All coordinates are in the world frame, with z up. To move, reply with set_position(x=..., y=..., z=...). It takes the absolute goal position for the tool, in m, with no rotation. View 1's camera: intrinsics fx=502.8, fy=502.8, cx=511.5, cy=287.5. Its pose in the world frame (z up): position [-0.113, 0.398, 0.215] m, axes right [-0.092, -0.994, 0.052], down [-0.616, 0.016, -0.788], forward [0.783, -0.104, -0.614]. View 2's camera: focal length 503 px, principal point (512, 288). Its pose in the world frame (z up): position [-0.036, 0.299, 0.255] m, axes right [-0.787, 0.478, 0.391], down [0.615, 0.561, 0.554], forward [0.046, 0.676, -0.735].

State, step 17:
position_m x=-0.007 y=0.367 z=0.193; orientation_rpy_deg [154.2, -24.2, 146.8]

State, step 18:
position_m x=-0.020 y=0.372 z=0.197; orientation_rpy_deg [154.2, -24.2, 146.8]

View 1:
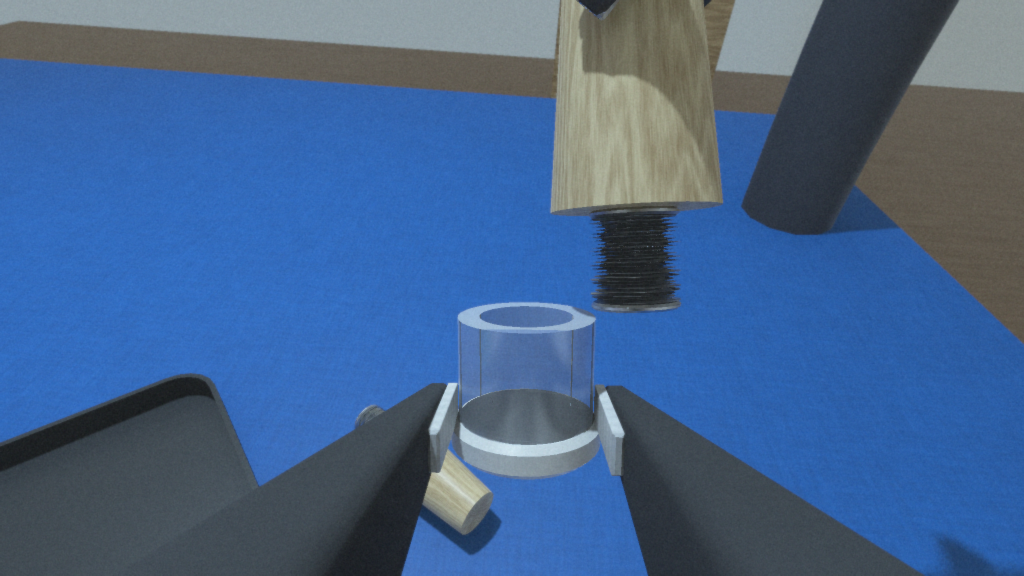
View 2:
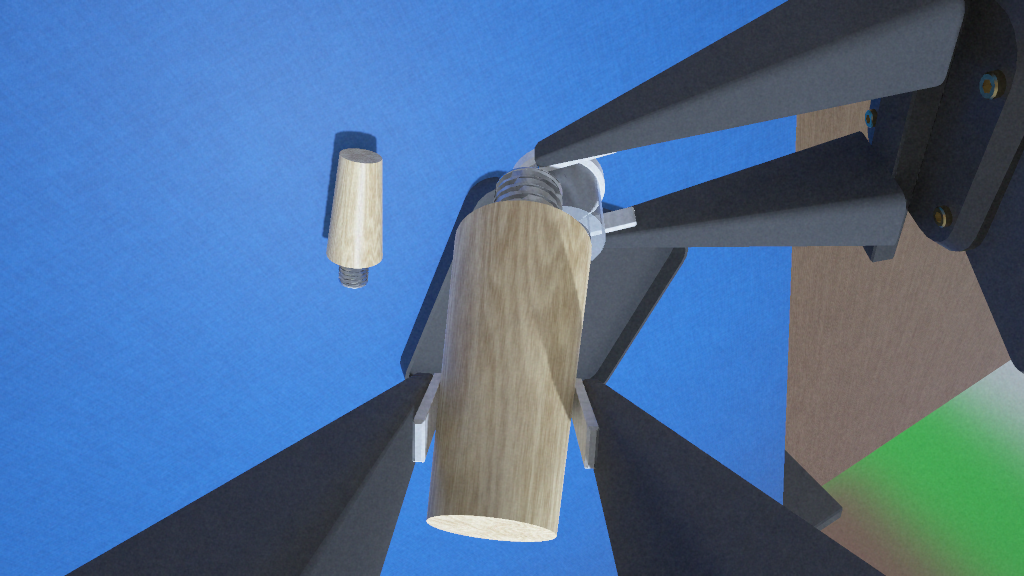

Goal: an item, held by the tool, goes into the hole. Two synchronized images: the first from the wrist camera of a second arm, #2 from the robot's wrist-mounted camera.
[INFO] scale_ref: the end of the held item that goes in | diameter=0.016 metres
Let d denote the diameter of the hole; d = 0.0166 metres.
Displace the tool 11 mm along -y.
set_position(x=-0.020, y=0.361, z=0.197)
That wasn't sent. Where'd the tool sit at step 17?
x=-0.007 y=0.367 z=0.193
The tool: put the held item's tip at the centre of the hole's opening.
set_position(x=-0.020, y=0.391, z=0.195)
